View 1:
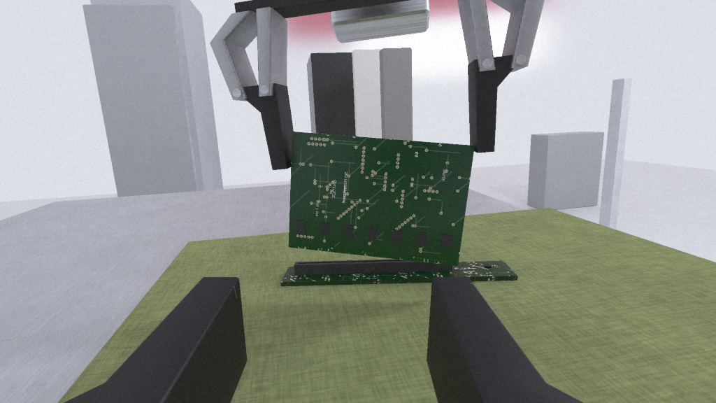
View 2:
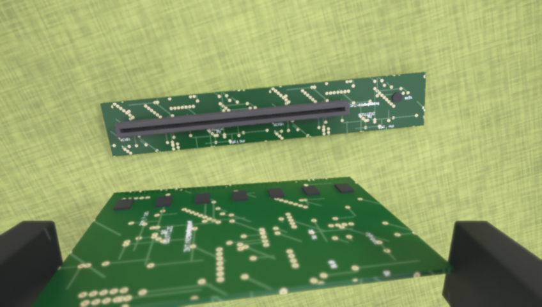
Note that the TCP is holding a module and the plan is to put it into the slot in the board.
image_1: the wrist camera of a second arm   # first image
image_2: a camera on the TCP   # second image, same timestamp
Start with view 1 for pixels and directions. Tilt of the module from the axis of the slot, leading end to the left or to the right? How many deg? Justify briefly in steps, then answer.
Leading end at (371, 256)
50 mm back along its center line: (378, 171)
If it were straight, that would be at (368, 171)
The difference has a component of 10.4 px to the right
At about 1.8 px/mm, that's 10.4 / 1.8 = 5.8 mm
Its tail end leans asin(5.8 / 50) = 7° that way, so its leading end points to the left
=> 7° left
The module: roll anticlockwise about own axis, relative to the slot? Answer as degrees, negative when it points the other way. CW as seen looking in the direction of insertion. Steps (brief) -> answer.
Across its leading end, its midline runs from (293, 247) to (453, 265)
Matched to the slot, that would run from (291, 249) to (451, 262)
So it's rolled about 5° clockwise
=> -5
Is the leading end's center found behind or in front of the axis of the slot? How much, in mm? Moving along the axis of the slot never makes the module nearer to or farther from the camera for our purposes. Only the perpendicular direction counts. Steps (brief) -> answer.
Leading end at (371, 256), slot at (372, 261)
Gap along the axis ≈ 13.4 mm
Pushed straight in, it lands at (372, 277)
Its miss has a component of 16.2 px toward the viewer
Scale that way ≈ 0.63 px/mm
Offset = 16.2 / 0.63 = 25.7 mm
=> 25.7 mm in front
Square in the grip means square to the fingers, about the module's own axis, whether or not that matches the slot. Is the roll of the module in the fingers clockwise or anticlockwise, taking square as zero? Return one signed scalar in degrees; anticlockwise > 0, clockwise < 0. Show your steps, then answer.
Across its leading end, its midline runs from (293, 247) to (453, 265)
Square in the fingers, that would run from (293, 247) to (453, 265)
So it's rolled about 0°
=> 0
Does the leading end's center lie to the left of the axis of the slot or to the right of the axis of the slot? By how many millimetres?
0.5 mm left
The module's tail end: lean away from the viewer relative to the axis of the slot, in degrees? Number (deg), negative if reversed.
0
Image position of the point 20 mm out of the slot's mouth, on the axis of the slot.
(371, 232)
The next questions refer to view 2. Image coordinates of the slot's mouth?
(233, 120)
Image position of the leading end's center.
(238, 185)
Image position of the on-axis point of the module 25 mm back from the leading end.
(243, 211)
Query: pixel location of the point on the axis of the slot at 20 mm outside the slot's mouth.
(230, 129)
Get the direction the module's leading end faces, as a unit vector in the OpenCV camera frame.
[-0.17, -0.27, 0.95]
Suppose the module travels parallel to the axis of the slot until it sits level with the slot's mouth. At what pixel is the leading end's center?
(239, 174)
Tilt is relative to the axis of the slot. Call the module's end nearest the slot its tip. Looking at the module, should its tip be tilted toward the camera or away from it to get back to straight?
toward
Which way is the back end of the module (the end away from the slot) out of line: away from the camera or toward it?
Toward it
